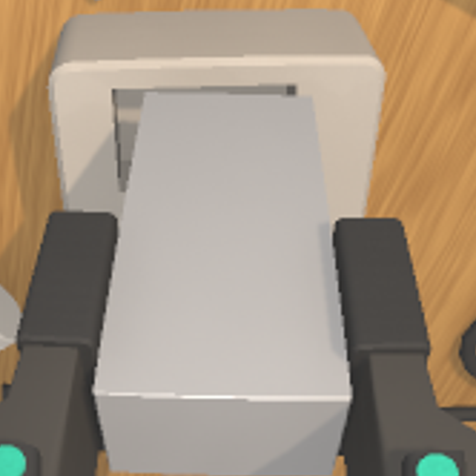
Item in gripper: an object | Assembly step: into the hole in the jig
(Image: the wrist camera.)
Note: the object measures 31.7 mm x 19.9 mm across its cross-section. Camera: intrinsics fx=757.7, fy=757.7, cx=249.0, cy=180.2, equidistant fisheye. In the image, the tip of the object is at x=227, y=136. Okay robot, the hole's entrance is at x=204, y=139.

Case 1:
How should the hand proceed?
Tilt the object's rear end 6° right and 2° towards the camera, pivoting on its tip. Move the object 4.6 mm left and 3.3 mm away from the camera. Then slide it straight in.
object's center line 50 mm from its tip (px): x=223, y=334
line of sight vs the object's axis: 35°
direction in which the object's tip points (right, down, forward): [-0.01, -0.63, 0.78]
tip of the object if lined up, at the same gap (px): x=206, y=153
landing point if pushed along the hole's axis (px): x=225, y=123
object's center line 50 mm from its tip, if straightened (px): x=257, y=323
